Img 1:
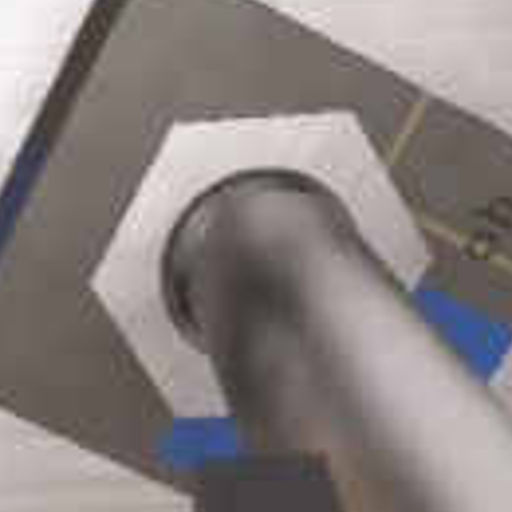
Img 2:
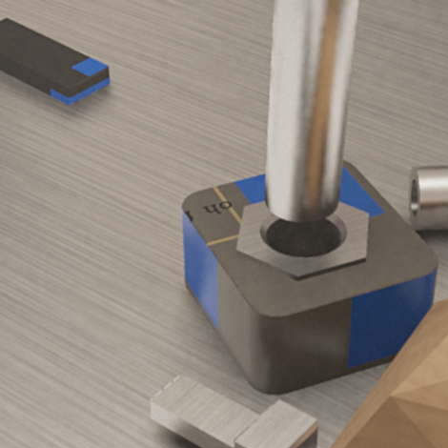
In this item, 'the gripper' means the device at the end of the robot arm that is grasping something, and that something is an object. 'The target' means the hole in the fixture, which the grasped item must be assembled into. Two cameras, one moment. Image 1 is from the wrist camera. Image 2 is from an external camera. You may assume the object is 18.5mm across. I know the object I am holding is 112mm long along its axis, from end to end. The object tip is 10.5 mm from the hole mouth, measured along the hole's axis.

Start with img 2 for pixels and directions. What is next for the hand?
Shift the object 1 mm to the right and 1 mm further from the camera. Then push it straight in.
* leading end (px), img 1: (277, 280)
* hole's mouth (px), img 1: (260, 270)
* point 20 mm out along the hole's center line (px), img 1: (294, 316)
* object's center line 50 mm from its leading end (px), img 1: (363, 431)
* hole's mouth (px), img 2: (303, 231)
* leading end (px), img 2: (301, 199)
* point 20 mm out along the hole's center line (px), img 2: (305, 165)
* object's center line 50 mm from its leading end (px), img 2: (315, 17)
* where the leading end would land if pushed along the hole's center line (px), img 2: (300, 233)
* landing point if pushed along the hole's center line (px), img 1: (261, 258)
